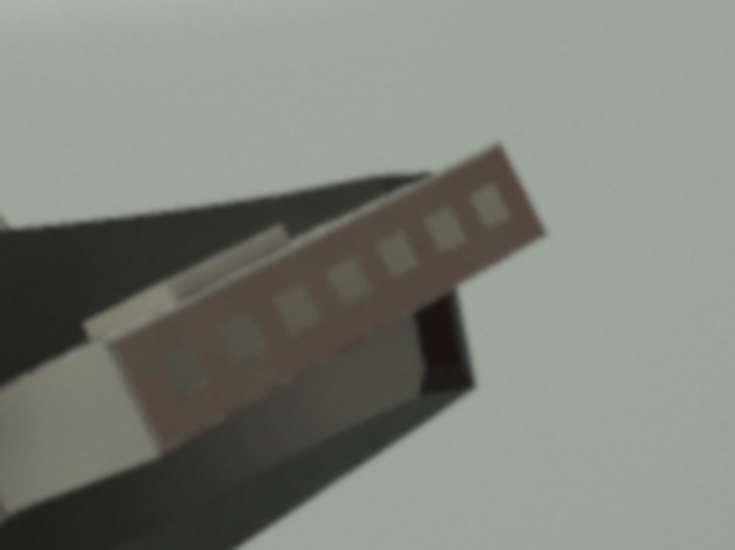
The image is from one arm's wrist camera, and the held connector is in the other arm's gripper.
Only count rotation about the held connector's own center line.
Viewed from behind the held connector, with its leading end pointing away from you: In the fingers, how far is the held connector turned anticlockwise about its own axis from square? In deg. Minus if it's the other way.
-17.7

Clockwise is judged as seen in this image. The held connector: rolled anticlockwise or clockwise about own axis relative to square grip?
Anticlockwise

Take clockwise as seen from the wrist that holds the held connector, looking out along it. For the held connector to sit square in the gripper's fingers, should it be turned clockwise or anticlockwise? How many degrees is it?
Anticlockwise, 17.7°

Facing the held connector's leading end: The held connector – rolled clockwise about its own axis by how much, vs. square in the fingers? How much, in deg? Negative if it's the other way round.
-17.7
